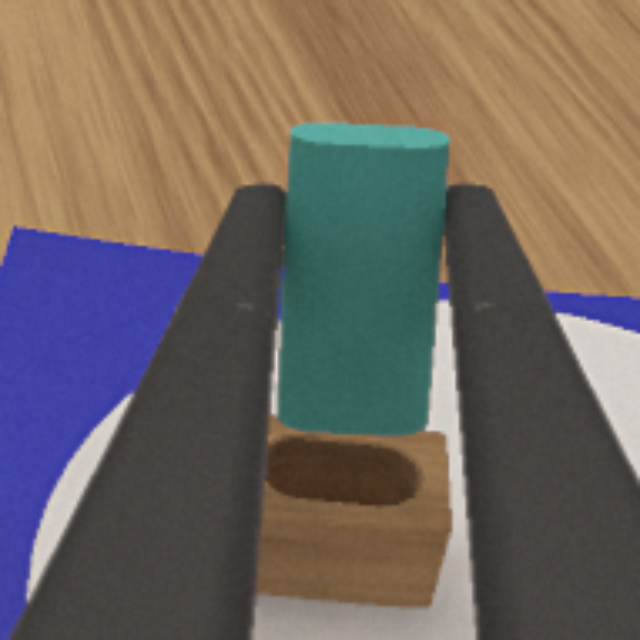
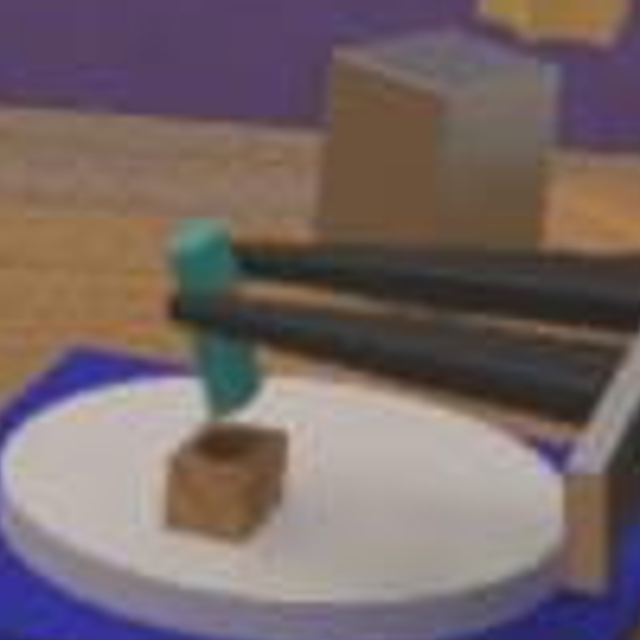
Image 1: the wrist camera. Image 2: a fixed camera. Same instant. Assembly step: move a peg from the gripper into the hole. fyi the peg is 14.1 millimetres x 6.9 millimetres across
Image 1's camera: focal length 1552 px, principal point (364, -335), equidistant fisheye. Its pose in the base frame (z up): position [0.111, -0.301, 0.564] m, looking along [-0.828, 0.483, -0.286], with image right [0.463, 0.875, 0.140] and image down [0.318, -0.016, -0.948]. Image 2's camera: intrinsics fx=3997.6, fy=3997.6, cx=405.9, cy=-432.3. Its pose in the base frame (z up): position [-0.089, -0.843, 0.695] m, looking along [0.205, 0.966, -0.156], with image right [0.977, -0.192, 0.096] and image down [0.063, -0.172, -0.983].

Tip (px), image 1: (352, 418)
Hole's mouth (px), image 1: (340, 469)
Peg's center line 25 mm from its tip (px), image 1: (368, 165)
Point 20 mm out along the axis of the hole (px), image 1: (370, 317)
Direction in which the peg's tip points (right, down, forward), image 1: [-0.06, 1.00, -0.03]
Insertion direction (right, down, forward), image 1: [-0.14, 0.95, 0.29]
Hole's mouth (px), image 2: (229, 444)
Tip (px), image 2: (236, 399)
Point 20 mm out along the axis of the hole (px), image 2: (240, 325)
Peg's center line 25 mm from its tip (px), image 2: (199, 252)
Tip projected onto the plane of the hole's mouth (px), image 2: (232, 444)
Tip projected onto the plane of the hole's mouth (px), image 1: (341, 473)
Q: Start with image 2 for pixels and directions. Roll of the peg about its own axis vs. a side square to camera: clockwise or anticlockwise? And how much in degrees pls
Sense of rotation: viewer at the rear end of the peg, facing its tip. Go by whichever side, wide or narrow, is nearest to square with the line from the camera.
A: Unclear from this view: somewhere between 33 degrees clockwise and 1 degree anticlockwise. I'd look again from closer, or from another side.
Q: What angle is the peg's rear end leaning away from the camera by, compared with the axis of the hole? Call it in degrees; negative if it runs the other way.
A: +1
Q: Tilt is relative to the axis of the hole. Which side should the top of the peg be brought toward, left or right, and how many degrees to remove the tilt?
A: Right, 19°
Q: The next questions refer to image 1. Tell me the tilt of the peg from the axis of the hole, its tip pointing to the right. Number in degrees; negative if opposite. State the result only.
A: +7
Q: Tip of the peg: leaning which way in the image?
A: Right
